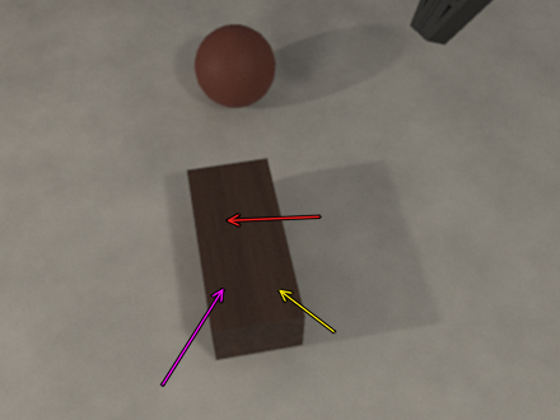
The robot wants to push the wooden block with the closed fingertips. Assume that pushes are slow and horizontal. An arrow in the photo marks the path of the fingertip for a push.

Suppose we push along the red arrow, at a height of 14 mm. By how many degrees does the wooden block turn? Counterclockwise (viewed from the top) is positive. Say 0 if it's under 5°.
32
